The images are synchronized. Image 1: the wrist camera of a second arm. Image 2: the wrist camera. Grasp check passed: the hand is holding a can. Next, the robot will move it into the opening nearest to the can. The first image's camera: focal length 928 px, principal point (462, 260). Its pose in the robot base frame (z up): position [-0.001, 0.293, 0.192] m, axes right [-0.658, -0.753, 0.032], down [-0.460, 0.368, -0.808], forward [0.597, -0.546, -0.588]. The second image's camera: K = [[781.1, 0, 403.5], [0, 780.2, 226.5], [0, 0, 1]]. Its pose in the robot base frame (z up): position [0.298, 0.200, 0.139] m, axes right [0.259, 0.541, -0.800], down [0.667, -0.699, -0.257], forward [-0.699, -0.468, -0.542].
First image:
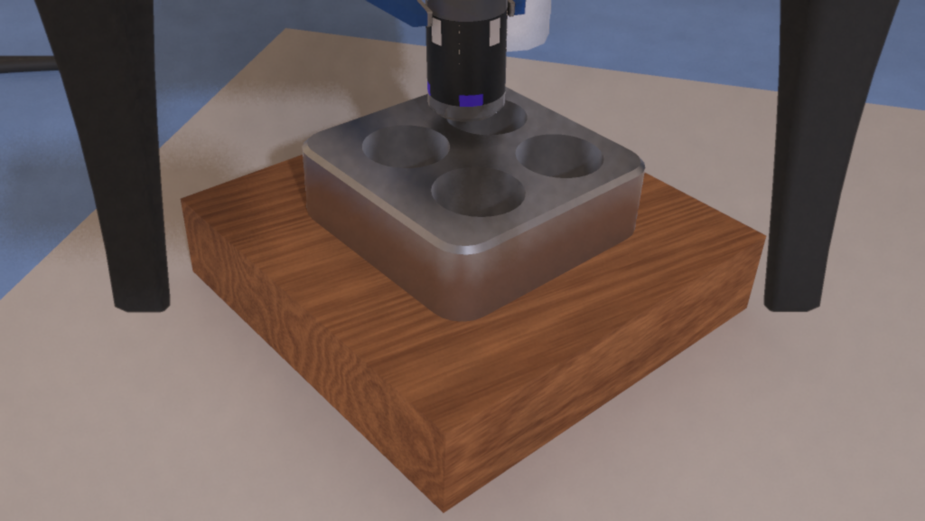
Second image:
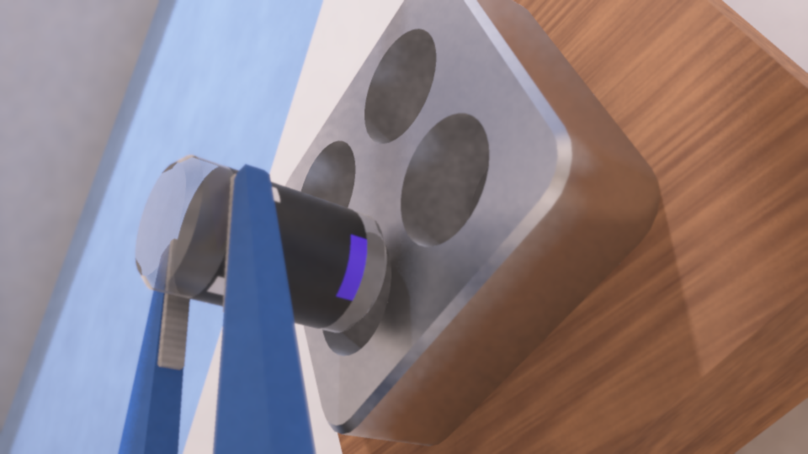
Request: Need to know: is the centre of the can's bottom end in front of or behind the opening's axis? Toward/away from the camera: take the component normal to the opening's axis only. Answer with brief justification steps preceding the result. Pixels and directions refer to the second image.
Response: The second image: leading end at (355, 274), opening at (354, 292)
The first image: leading end at (466, 106), opening at (486, 115)
Let g be the gap along the axis, d the offset away from the second image's camera, and s the offset downward in the second image
s ≈ -3.6 mm
In the second image it looks 0.6 mm out along the axis: 0.86 g + 0.51 d + 0.01 s = 0.6
In the first image it looks -6.3 mm across the axis (right is positive): 0.99 d + 0.12 s = -6.3
Solving: g = 4.3 mm, d = -5.9 mm
=> In front
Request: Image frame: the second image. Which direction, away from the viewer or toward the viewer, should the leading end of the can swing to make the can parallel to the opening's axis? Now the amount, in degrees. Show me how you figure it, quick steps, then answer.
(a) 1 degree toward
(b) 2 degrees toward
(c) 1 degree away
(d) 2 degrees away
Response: Leading end at (355, 274)
30 mm back along its center line: (217, 235)
If it were straight, that would be at (215, 237)
The difference has a component of 1.9 px toward the viewer
At about 1.99 px/mm, that's 1.9 / 1.99 = 1.0 mm
Its tail end leans asin(1.0 / 30) = 2° that way, so its leading end points away from the viewer
=> b
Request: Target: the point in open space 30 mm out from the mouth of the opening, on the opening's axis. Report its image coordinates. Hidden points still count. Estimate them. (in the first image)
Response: (490, 24)
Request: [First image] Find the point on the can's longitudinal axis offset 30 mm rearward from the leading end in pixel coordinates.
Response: (466, 14)
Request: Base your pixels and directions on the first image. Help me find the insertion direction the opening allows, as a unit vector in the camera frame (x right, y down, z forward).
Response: [-0.03, 0.81, 0.59]
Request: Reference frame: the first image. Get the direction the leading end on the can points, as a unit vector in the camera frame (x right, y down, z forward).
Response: [0.00, 0.80, 0.60]
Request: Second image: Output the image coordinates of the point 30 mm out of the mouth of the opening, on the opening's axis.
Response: (219, 259)
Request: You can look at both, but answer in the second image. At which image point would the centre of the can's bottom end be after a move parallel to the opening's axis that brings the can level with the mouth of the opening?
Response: (373, 279)
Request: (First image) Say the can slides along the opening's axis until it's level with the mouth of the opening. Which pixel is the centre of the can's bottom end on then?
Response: (465, 118)
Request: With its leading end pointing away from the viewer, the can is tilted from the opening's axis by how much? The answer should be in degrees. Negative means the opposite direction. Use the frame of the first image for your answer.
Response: 1
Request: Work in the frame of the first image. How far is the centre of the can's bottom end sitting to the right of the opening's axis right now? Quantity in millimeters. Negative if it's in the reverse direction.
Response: -6.3
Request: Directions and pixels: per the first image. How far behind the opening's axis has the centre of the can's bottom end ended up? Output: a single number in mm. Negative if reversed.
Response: -2.9
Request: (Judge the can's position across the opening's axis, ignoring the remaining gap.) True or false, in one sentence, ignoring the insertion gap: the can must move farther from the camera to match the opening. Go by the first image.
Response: True, it must move farther from the camera.
